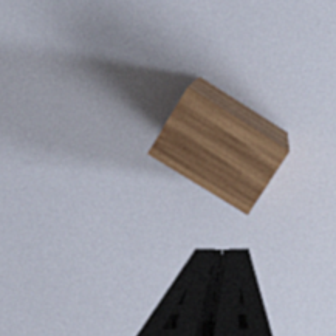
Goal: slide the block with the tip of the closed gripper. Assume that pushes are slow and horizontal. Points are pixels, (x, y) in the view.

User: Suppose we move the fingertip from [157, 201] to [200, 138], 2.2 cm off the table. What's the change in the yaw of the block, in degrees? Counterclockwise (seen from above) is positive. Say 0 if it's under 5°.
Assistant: -19
